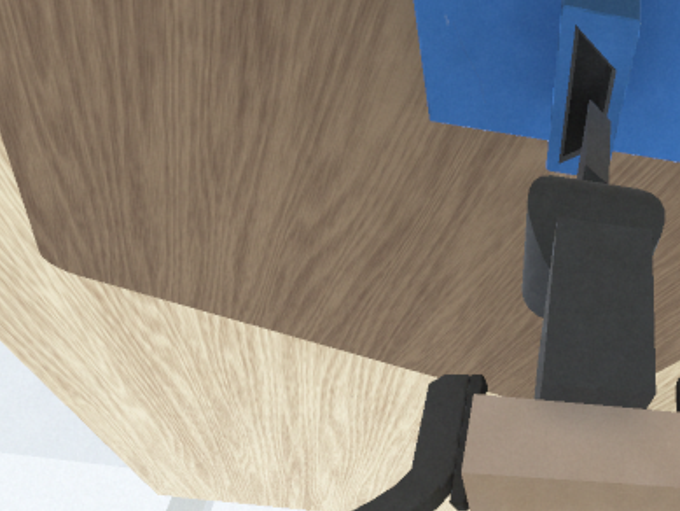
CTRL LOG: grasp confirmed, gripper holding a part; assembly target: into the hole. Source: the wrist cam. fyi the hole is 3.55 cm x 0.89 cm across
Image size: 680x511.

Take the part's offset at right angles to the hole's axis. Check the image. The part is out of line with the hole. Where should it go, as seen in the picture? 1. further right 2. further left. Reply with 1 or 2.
2
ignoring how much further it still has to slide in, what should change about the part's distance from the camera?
make it closer
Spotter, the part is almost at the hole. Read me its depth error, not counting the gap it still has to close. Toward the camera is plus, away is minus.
-3.4 mm
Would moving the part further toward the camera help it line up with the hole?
Yes
